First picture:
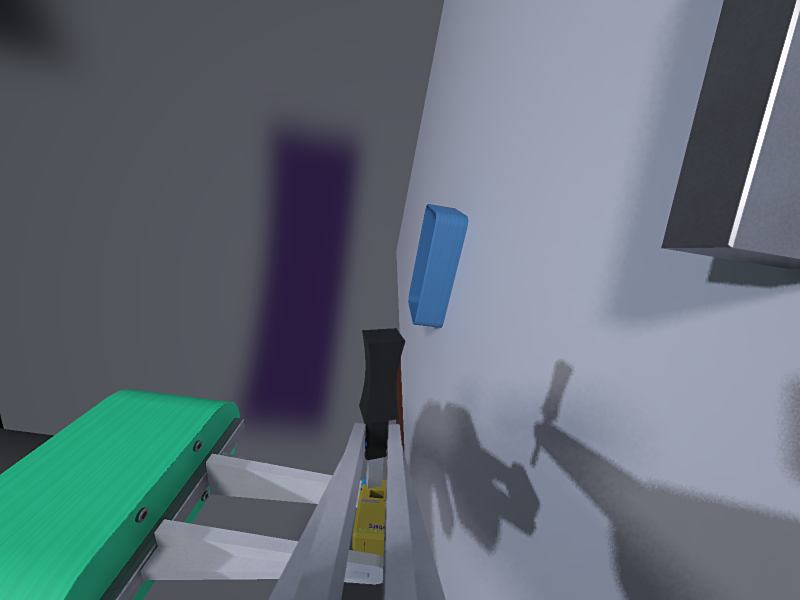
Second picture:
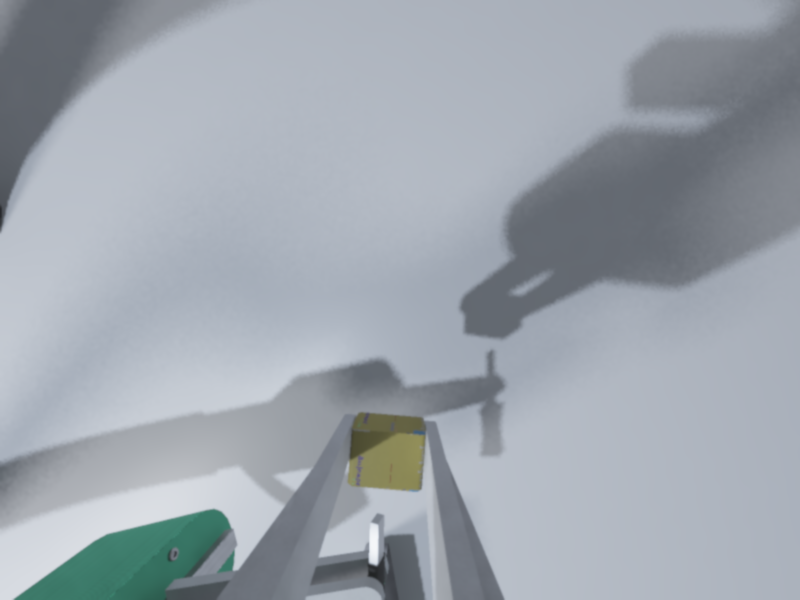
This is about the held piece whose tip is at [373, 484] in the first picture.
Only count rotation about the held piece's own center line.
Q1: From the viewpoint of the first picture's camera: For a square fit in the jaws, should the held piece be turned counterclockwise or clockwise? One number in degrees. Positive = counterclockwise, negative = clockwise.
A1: -17

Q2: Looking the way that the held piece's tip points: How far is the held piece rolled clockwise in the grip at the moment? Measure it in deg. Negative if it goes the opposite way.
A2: -17

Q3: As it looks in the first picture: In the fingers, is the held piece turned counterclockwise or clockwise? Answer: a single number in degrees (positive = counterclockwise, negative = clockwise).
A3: 17

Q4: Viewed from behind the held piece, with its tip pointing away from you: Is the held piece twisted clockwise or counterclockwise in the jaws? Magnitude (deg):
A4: Counterclockwise, 17°
